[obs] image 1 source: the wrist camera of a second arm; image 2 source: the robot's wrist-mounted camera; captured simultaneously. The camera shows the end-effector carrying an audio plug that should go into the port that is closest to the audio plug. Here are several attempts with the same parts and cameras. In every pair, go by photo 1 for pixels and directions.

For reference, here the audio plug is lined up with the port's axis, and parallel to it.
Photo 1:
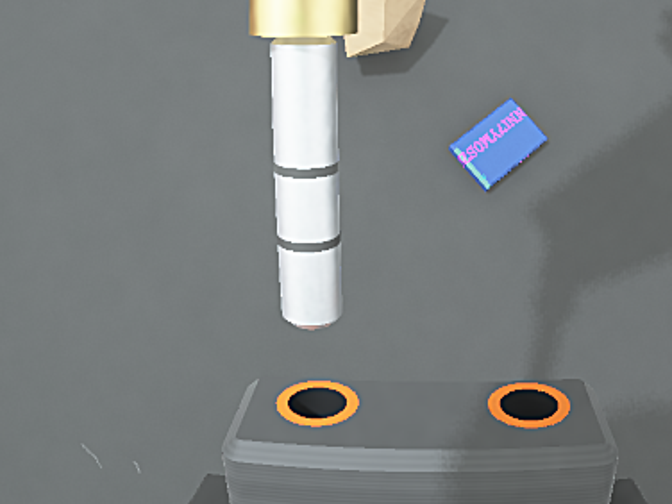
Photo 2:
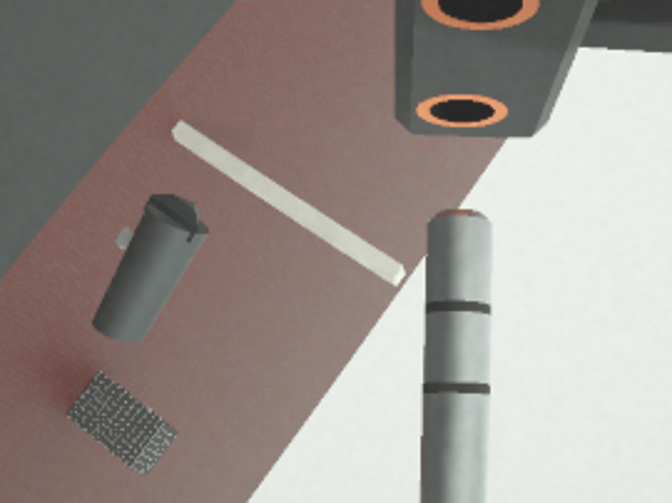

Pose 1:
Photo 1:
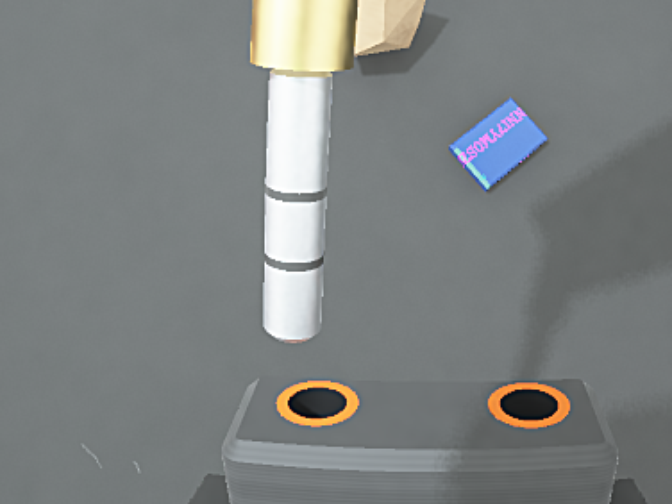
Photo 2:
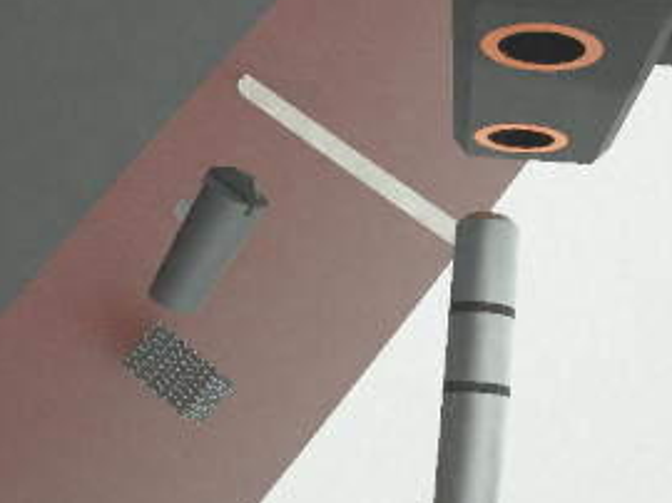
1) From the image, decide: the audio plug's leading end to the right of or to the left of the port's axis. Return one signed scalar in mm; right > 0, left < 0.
-2.3
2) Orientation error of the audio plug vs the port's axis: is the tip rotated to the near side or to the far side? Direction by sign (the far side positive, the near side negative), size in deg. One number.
1
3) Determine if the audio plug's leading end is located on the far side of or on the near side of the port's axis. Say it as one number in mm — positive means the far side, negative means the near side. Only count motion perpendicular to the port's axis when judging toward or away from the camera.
3.1
